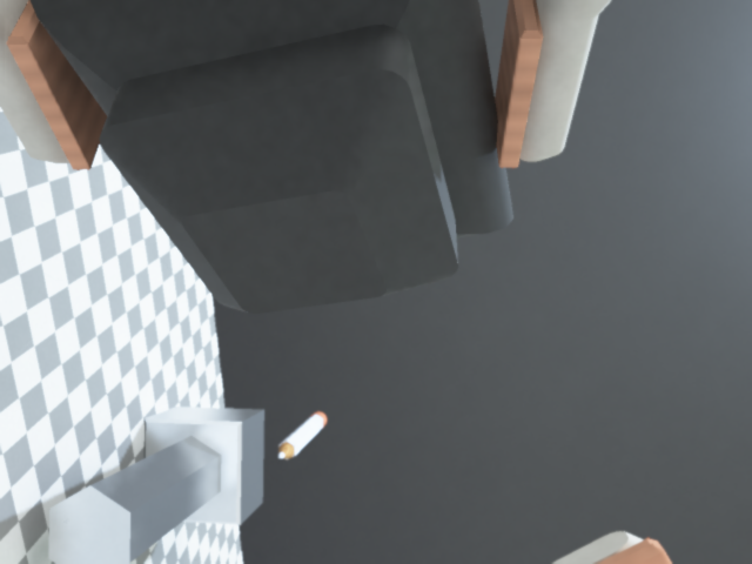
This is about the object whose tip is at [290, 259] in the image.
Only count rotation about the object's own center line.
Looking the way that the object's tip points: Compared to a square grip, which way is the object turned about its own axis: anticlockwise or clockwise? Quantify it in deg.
13 deg clockwise
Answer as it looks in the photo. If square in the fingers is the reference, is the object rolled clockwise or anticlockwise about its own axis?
anticlockwise
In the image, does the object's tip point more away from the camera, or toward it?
toward
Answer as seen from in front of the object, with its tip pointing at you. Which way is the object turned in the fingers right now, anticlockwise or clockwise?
anticlockwise
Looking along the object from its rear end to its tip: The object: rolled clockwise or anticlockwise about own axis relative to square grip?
clockwise
